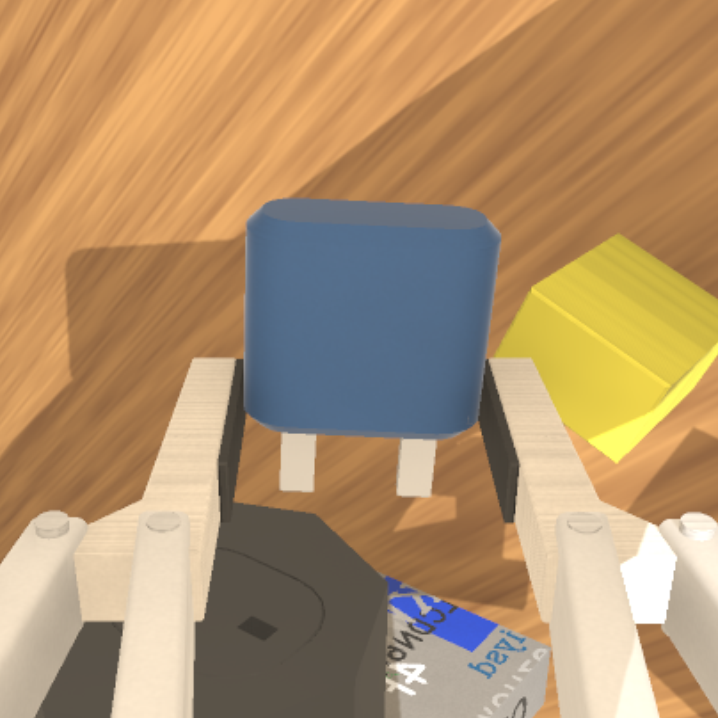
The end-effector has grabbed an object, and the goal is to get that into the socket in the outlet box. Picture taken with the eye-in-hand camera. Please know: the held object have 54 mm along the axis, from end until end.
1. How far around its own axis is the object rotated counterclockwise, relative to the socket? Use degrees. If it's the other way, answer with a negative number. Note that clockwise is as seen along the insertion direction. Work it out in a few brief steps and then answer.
Across its tip, its midline runs from [280, 486] to [429, 493]
Matched to the socket, that would run from [296, 464] to [417, 517]
So it's rolled about 37° counterclockwise
=> +37

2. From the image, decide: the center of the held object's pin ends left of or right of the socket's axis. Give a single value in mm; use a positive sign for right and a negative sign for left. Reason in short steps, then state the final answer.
Tip at [354, 489], socket at [215, 606]
Gap along the axis ≈ 26.5 mm
Pushed straight in, it lands at [353, 602]
Its miss has a component of 137.5 px right
Scale that way ≈ 5.0 px/mm
Offset = 137.5 / 5.0 = 27.5 mm
=> +27.5

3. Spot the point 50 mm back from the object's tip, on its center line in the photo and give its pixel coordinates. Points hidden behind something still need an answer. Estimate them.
[373, 236]

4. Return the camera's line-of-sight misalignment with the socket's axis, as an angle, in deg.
52°

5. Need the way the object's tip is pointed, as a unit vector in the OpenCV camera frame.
[-0.04, 0.88, 0.47]

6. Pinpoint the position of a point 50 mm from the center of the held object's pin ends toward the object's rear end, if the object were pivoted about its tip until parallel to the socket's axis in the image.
[358, 236]
